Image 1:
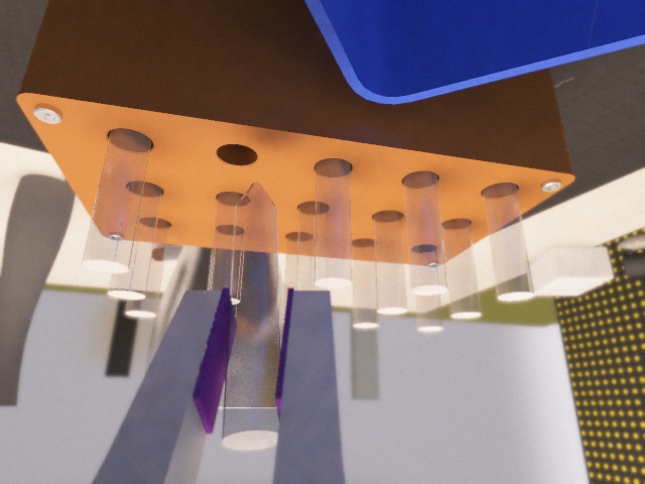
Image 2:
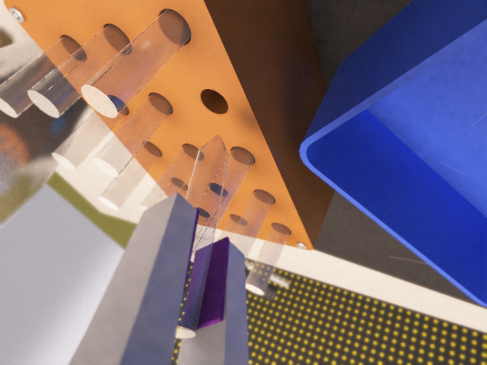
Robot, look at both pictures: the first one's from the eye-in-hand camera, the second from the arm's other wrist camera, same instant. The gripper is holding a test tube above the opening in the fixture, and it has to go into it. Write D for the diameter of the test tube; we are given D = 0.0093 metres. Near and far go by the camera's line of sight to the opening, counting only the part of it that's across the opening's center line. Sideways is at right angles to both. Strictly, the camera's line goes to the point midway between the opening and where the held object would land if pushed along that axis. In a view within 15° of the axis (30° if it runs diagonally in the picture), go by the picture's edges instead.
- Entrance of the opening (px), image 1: (237, 156)
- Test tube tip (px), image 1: (256, 185)
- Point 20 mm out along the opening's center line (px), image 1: (230, 228)
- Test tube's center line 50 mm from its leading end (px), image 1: (253, 390)
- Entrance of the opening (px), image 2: (213, 102)
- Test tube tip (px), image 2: (217, 137)
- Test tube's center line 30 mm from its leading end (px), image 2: (199, 216)
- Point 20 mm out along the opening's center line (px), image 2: (182, 145)
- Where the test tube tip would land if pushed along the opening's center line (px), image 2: (233, 114)
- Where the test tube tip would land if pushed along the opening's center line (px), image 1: (259, 147)

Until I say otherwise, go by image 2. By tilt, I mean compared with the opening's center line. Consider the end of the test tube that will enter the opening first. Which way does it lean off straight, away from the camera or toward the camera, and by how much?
Away from the camera, 15°

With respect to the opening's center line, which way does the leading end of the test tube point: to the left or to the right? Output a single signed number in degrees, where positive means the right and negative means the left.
-13

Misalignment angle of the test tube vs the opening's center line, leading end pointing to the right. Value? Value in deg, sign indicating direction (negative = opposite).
-13

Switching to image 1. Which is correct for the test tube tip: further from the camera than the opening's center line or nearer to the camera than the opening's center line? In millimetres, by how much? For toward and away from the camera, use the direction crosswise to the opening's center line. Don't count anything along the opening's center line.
Nearer, 5 mm

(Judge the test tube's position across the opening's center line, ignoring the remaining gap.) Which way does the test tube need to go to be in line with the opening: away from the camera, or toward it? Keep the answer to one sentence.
It needs to go away from the camera.
